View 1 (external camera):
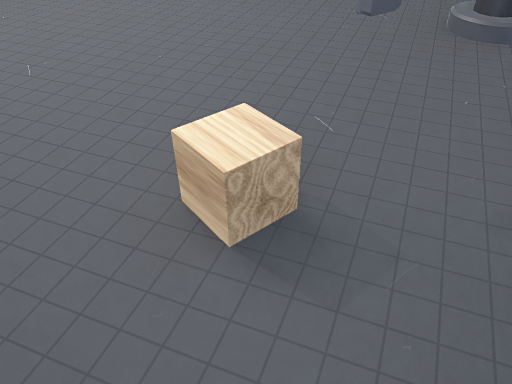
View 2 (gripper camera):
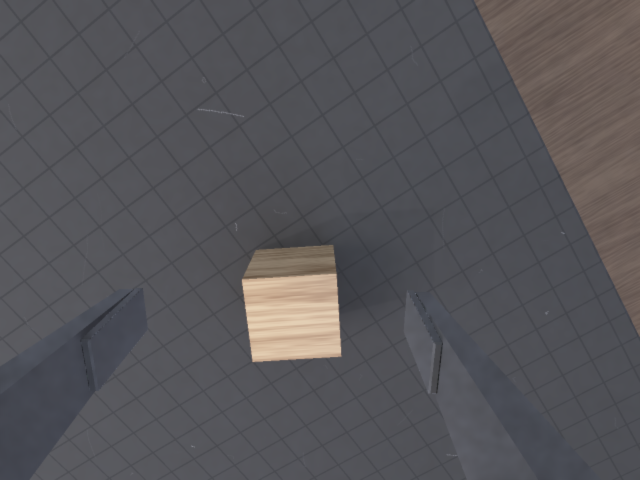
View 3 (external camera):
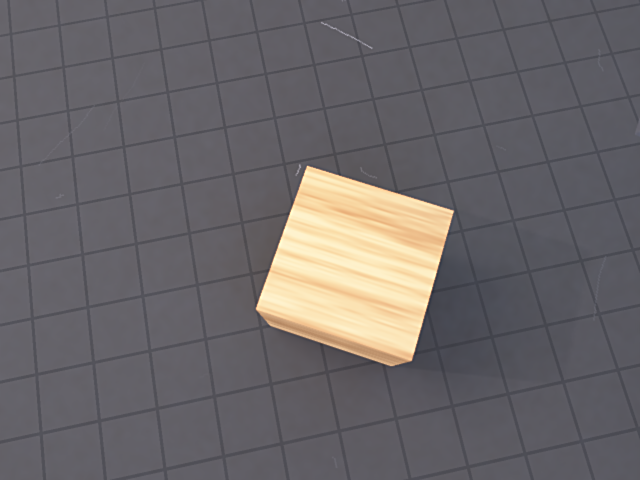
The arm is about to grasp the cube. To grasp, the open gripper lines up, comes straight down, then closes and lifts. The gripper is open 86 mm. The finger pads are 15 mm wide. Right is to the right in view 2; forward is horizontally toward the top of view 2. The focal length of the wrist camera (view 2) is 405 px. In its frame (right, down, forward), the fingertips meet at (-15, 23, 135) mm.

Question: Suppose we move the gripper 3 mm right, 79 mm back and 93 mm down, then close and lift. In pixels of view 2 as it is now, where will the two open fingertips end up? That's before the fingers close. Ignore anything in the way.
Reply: (230, 356) and (371, 357)

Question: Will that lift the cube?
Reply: No.
